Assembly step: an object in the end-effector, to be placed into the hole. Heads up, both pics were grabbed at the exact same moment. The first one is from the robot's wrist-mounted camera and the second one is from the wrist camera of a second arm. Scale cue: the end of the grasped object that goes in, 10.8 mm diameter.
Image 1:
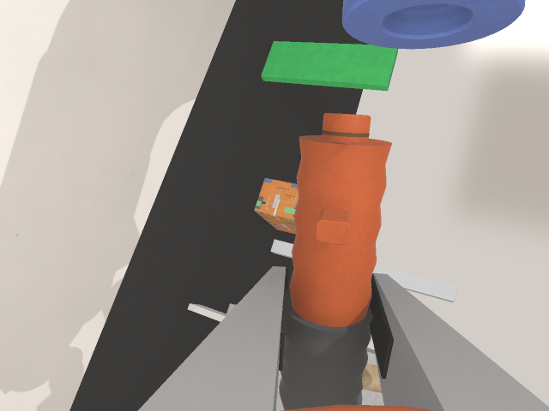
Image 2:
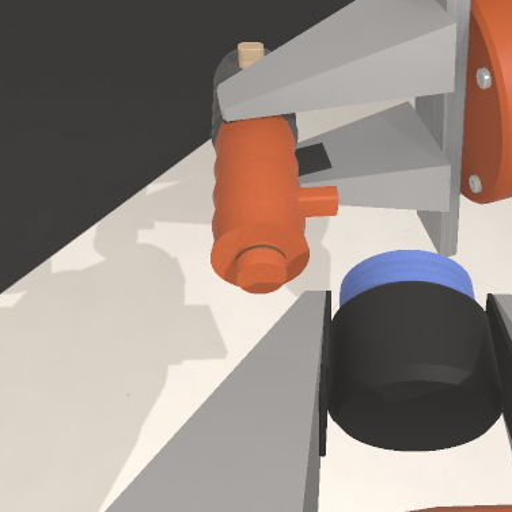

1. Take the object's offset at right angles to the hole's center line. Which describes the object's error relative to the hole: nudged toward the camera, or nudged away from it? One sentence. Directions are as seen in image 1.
It's nudged away from the camera.

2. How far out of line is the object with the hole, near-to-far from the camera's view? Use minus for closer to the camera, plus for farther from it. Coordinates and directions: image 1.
+28 mm

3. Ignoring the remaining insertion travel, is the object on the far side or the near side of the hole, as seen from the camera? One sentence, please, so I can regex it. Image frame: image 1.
It is on the far side.

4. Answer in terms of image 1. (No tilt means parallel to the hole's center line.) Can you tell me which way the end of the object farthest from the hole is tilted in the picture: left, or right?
Left

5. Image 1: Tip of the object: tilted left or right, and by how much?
Right by 2°

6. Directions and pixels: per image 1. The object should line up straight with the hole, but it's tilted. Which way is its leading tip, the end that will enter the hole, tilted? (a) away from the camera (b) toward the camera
b

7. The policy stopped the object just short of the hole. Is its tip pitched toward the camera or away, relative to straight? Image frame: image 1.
Its tip is pitched toward the camera.

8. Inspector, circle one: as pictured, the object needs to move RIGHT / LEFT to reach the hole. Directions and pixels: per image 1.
Right
